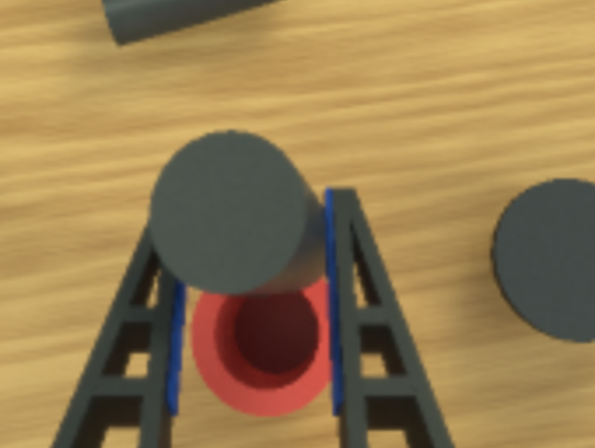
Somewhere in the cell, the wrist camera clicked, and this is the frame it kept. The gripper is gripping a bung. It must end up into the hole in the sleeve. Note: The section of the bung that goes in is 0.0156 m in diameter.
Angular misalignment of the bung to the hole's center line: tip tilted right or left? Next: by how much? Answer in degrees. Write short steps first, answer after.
Tip at [287, 242]
30 mm back along its center line: [242, 218]
If it were straight, that would be at [282, 218]
The difference has a component of 39.8 px left
At about 9.09 px/mm, that's 39.8 / 9.09 = 4.4 mm
Its back end leans asin(4.4 / 30) = 8° that way, so its tip points right
Final answer: 8° right
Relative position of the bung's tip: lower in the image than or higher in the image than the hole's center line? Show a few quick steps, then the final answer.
Tip at [287, 242], hole at [266, 332]
Gap along the axis ≈ 8.8 mm
Pushed straight in, it lands at [288, 246]
Its miss has a component of 85.7 px up in the image
Scale that way ≈ 6.94 px/mm
Offset = 85.7 / 6.94 = 12.3 mm
Final answer: higher
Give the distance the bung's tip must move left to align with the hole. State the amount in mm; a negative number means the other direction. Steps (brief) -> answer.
Tip at [287, 242], hole at [266, 332]
Gap along the axis ≈ 8.8 mm
Pushed straight in, it lands at [288, 246]
Its miss has a component of 22.2 px right
Scale that way ≈ 6.62 px/mm
Offset = 22.2 / 6.62 = 3.4 mm
Final answer: +3.4
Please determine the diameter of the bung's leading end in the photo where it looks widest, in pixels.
99
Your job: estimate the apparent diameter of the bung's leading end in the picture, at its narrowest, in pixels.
94
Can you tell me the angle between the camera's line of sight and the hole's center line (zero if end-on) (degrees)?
3
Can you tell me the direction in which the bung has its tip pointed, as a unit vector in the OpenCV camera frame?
[0.18, 0.33, 0.93]
